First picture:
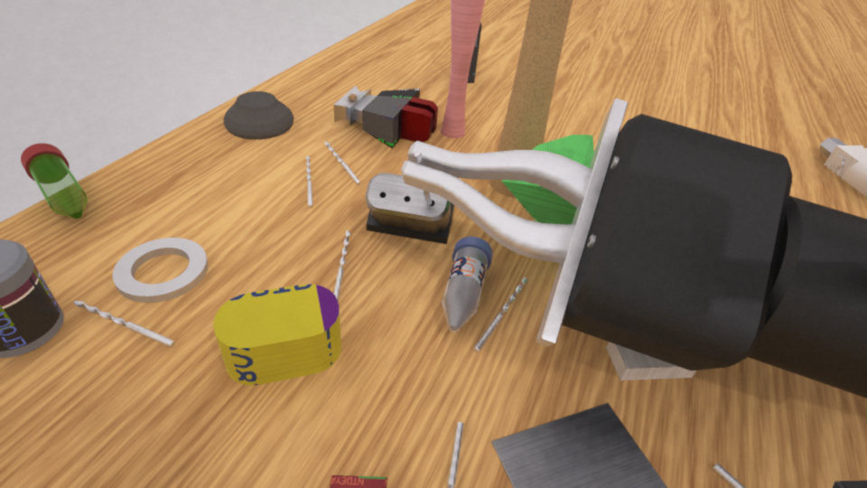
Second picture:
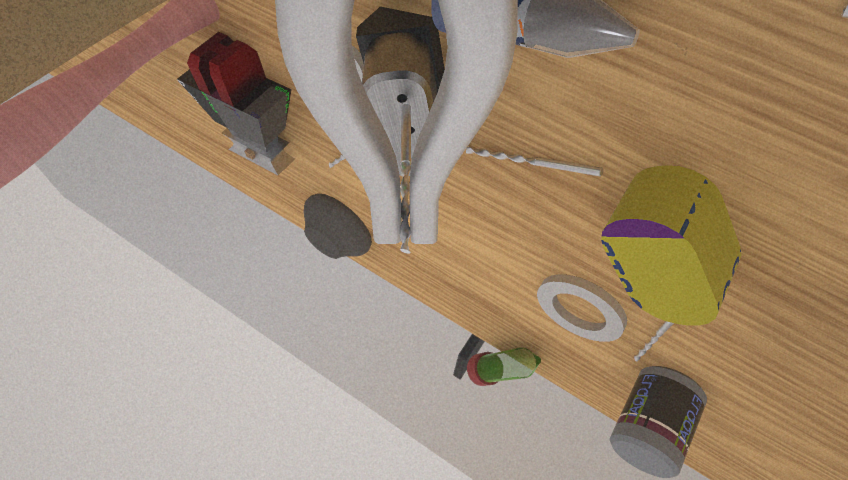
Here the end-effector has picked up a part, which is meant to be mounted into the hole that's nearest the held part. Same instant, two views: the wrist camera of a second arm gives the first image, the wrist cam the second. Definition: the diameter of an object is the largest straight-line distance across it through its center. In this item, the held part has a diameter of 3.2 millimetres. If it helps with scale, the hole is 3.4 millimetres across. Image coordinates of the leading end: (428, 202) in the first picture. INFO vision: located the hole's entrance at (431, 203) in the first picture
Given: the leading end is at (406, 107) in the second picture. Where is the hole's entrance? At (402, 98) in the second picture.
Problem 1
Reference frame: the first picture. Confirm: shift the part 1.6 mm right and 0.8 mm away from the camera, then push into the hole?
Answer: Not yet. Swing the part's tail end 2° right, pivoting on its leading end. Then make that move, and slide it straight in.

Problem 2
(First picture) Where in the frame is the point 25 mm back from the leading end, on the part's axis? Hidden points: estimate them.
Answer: (424, 184)

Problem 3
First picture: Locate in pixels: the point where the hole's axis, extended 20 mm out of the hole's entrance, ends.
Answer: (430, 188)

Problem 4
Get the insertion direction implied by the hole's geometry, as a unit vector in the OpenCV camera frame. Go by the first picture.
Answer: [0.04, 0.28, 0.96]

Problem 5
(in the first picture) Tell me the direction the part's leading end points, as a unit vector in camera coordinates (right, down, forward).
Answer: [0.08, 0.28, 0.96]

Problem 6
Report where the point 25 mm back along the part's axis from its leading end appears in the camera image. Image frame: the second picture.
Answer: (405, 162)

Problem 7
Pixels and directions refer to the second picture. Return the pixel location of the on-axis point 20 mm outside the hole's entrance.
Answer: (400, 139)

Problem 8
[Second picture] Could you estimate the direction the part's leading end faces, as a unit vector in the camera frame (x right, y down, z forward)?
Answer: [-0.01, -0.80, 0.60]

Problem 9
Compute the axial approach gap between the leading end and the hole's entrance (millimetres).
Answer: 2.9

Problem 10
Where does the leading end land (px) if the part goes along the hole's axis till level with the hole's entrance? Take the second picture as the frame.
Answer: (406, 101)

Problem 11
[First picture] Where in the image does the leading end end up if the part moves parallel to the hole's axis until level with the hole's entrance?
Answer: (429, 204)

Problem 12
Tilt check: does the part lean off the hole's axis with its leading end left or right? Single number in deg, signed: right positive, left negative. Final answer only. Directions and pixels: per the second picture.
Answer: -1
